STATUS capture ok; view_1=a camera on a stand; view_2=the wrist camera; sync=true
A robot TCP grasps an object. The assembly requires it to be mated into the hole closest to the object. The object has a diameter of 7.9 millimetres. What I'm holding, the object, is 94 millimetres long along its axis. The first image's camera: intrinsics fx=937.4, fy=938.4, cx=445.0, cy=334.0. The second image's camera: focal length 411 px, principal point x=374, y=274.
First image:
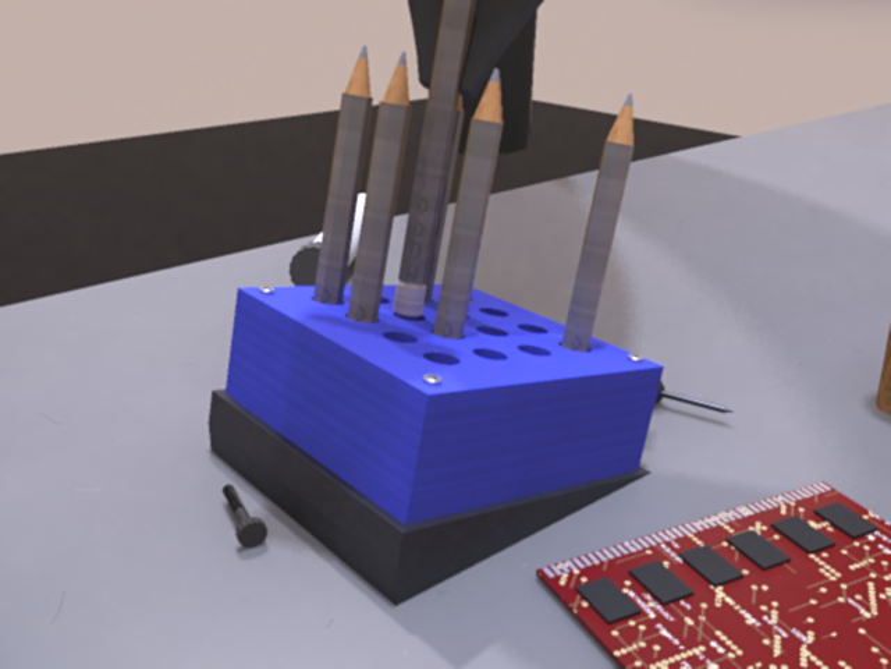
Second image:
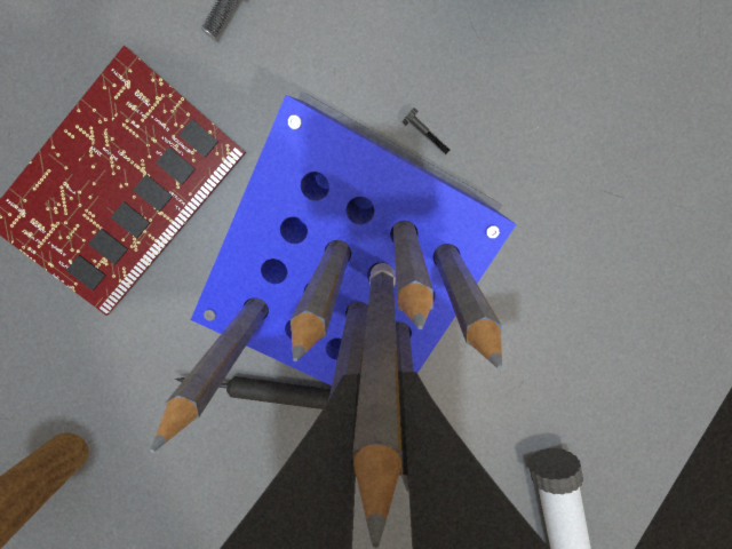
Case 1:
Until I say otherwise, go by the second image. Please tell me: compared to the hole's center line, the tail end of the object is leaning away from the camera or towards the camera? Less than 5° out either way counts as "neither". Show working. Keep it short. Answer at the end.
Leading end at x=382, y=273
50 mm back along its center line: x=380, y=349
If it were straight, that would be at x=380, y=349
The difference has a component of 0.0 px away from the camera
At about 4.12 px/mm, that's 0.0 / 4.12 = 0.0 mm
Its tail end leans asin(0.0 / 50) = 0° that way
Answer: neither
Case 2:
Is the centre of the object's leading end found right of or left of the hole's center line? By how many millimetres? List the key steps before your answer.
Leading end at x=382, y=273, hole at x=380, y=275
Gap along the axis ≈ 0.1 mm
Pushed straight in, it lands at x=382, y=273
Its miss has a component of 2.0 px right
Scale that way ≈ 3.03 px/mm
Offset = 2.0 / 3.03 = 0.7 mm
Answer: 0.7 mm right
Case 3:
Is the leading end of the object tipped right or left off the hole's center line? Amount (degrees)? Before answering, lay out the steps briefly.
Leading end at x=382, y=273
50 mm back along its center line: x=380, y=349
If it were straight, that would be at x=380, y=349
The difference has a component of 0.0 px left
At about 4.66 px/mm, that's 0.0 / 4.66 = 0.0 mm
Its tail end leans asin(0.0 / 50) = 0° that way
Answer: 0°
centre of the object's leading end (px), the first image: x=406, y=315
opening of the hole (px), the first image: x=409, y=315
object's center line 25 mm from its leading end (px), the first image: x=422, y=222
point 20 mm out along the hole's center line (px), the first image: x=422, y=242
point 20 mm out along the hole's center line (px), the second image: x=379, y=298
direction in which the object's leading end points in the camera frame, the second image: [0.03, -0.33, 0.94]
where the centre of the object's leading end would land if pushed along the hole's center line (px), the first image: x=406, y=315
